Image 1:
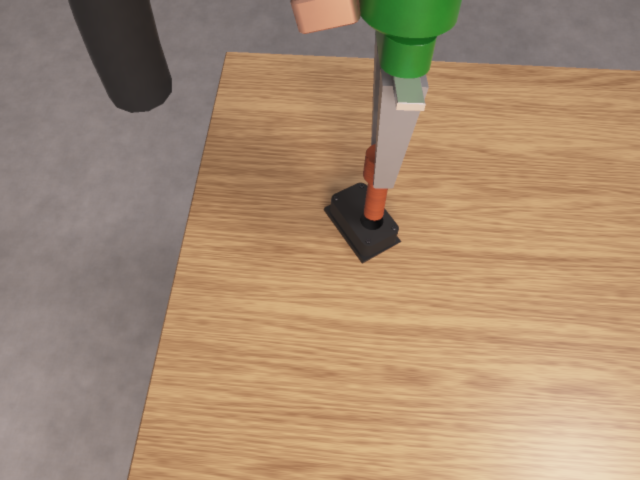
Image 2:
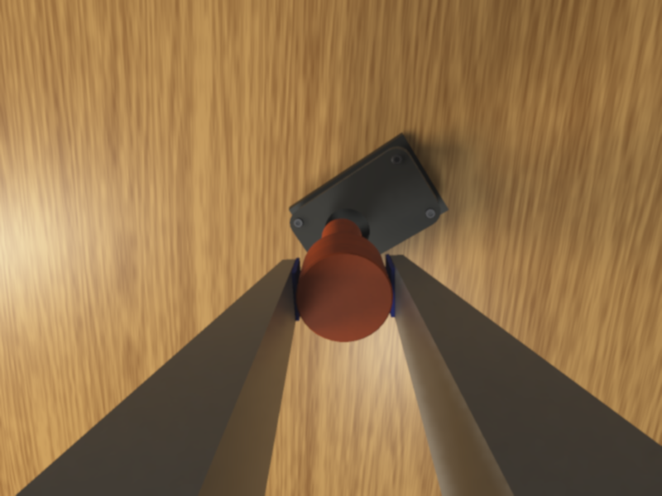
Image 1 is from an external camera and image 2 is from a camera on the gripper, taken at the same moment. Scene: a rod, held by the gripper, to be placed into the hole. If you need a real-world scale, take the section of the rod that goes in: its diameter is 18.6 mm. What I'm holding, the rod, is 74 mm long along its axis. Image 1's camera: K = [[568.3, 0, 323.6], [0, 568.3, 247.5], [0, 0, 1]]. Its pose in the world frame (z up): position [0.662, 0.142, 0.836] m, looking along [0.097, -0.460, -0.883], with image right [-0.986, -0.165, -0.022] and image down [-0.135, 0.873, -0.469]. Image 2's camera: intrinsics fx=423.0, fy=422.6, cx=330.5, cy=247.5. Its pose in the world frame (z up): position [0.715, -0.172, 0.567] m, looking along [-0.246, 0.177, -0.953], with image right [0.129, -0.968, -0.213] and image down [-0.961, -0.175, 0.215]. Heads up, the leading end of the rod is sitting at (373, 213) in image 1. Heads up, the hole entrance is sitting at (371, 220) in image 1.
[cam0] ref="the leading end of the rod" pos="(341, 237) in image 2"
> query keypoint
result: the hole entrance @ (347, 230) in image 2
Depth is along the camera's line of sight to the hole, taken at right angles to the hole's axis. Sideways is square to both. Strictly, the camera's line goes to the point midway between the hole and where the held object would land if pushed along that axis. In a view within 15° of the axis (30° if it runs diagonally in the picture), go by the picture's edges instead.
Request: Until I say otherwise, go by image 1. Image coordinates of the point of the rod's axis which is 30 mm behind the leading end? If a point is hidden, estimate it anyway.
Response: (377, 191)
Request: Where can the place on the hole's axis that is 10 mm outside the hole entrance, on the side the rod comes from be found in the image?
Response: (373, 214)
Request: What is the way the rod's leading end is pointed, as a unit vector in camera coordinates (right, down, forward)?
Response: [-0.04, 0.63, 0.77]
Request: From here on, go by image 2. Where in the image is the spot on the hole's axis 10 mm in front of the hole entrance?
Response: (344, 236)
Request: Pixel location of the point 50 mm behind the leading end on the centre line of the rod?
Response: (343, 272)
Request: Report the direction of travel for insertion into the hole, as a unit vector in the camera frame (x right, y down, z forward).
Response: [0.17, -0.28, 0.94]
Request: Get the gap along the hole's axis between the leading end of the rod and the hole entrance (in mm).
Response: 12.6 mm
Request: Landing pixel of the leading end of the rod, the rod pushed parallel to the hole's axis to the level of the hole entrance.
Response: (345, 230)
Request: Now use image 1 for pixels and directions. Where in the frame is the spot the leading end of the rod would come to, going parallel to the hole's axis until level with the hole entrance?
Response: (371, 220)
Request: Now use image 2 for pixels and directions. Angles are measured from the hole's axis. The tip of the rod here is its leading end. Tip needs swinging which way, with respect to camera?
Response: Toward the camera.
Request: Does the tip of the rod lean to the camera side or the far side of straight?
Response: It leans to the far side, by 5°.
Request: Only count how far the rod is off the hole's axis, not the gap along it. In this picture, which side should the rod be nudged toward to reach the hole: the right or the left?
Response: It should be nudged toward the right.
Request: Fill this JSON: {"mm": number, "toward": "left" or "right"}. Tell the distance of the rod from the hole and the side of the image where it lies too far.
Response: {"mm": 0.8, "toward": "left"}
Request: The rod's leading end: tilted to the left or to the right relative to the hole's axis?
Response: Left
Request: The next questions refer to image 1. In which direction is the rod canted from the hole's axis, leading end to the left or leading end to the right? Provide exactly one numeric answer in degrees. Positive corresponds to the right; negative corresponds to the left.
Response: 2
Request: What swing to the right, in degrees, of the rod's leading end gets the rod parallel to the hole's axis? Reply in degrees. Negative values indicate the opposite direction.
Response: -2
